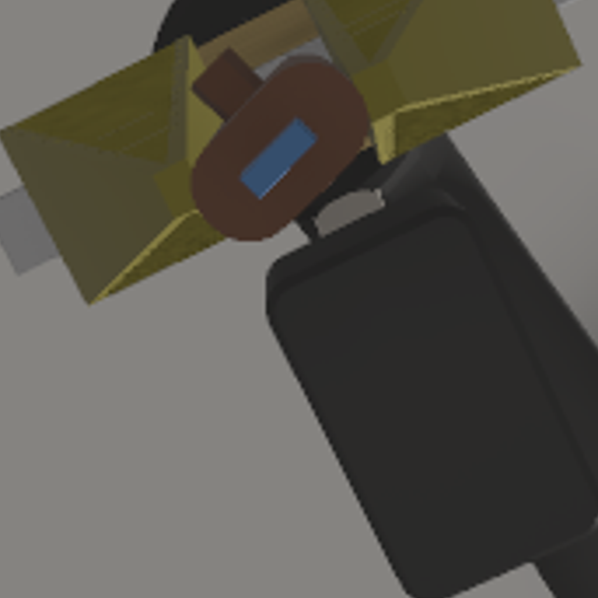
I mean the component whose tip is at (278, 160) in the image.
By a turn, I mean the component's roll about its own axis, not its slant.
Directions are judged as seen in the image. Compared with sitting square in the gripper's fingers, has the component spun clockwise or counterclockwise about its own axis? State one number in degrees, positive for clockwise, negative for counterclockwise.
-19.4
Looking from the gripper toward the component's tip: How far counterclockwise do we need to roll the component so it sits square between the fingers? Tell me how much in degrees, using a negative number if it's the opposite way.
19.4
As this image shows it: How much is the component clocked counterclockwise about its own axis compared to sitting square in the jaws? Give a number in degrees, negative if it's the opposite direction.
19.4
